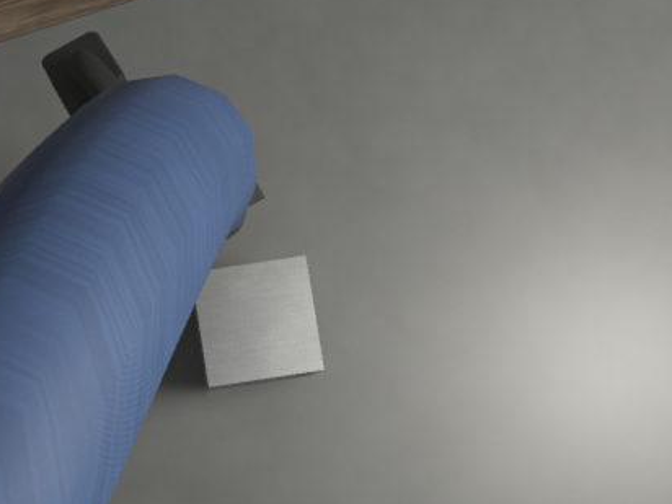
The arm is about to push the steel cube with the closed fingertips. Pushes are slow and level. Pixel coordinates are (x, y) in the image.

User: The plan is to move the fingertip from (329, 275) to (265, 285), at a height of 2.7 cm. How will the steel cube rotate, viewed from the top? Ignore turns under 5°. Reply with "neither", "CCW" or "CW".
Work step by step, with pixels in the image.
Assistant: In the image, it goes mostly left.
The center of mass is at (253, 327).
The push's line passes above the center of mass.
Pushing left, above the center of mass, turns it counterclockwise.
Answer: CCW
